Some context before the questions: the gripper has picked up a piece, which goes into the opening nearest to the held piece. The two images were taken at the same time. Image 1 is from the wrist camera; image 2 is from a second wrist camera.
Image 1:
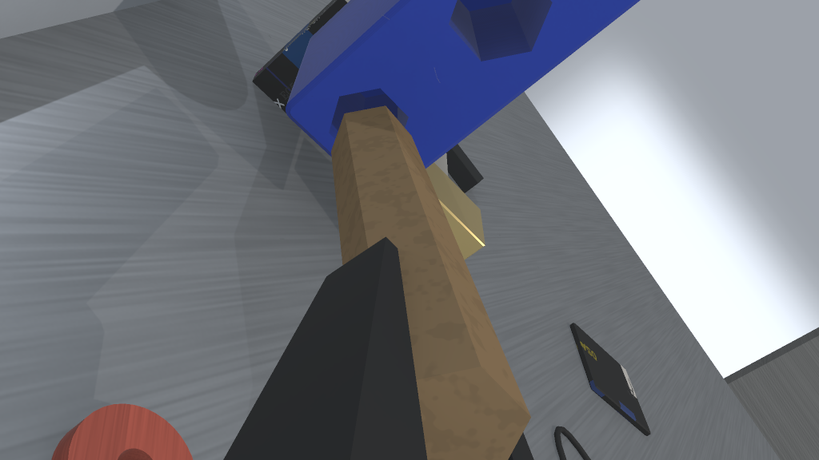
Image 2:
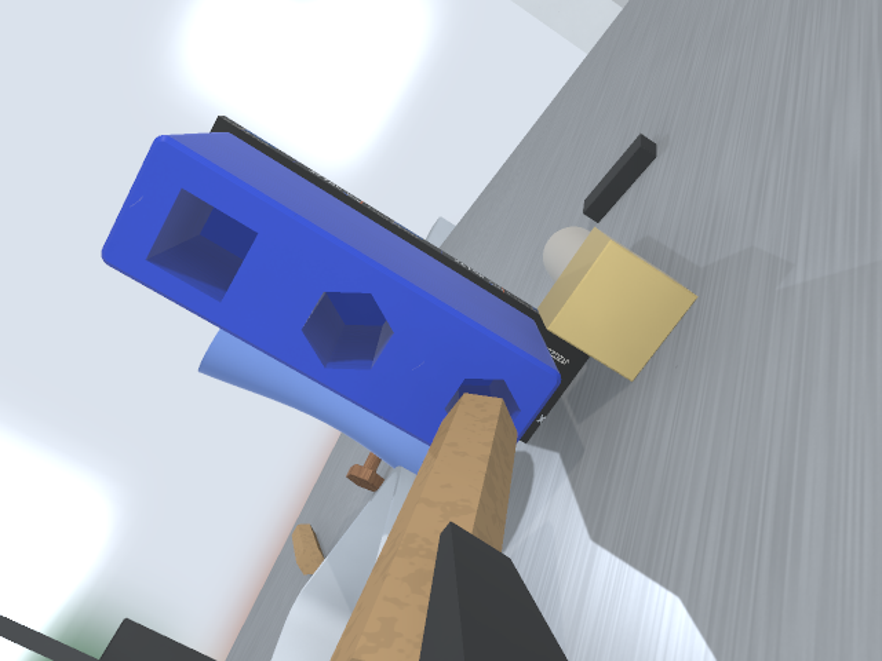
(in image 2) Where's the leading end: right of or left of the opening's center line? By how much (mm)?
Left, 1.5 mm
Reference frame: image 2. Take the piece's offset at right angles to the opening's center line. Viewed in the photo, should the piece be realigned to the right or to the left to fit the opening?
Right
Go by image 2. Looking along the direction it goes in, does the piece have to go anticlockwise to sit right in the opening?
Yes
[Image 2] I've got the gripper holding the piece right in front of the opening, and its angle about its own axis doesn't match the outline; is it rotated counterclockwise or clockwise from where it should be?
It's rotated 4° clockwise from where it should be.
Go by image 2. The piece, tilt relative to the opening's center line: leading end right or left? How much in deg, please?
Right, 8°
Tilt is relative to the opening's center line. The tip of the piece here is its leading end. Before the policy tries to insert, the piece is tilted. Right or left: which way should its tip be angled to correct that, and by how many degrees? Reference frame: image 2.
Left, 8 degrees
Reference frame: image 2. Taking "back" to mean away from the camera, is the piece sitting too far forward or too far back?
too far forward
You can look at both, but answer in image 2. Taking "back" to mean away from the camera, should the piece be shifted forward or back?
back
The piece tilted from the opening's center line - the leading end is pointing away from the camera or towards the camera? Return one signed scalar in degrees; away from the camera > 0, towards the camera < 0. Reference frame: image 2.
+7
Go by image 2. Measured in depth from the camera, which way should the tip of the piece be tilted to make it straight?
Toward the camera
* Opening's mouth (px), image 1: (368, 125)
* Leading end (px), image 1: (371, 143)
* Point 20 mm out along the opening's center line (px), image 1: (364, 160)
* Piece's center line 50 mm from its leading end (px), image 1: (393, 230)
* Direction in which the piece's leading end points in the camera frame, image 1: [-0.13, -0.43, 0.89]
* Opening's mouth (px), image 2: (482, 410)
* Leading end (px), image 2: (479, 427)
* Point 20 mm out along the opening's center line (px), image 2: (487, 441)
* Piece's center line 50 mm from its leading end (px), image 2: (453, 513)
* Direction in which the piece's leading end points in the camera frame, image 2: [0.16, -0.22, 0.96]
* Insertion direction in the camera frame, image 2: [0.00, -0.31, 0.95]
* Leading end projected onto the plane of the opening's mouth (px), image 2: (476, 406)
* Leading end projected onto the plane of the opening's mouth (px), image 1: (373, 120)
